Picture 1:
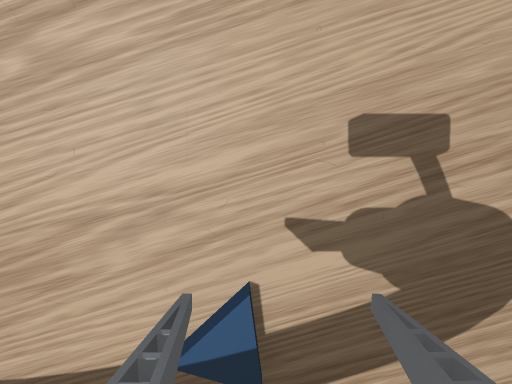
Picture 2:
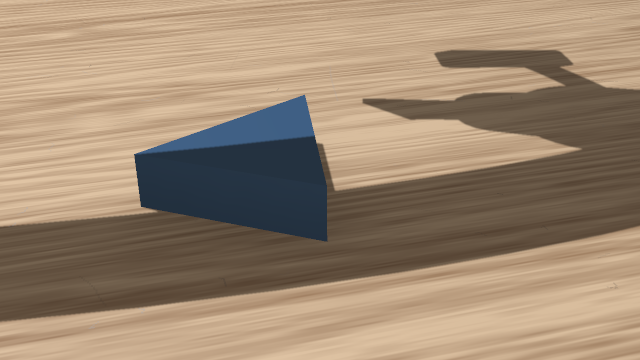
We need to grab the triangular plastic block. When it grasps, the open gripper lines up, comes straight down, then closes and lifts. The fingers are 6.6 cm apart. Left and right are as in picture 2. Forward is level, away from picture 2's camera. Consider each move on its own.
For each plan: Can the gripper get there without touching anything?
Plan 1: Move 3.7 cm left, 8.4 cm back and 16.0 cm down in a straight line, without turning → No.
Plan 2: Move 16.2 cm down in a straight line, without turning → No.
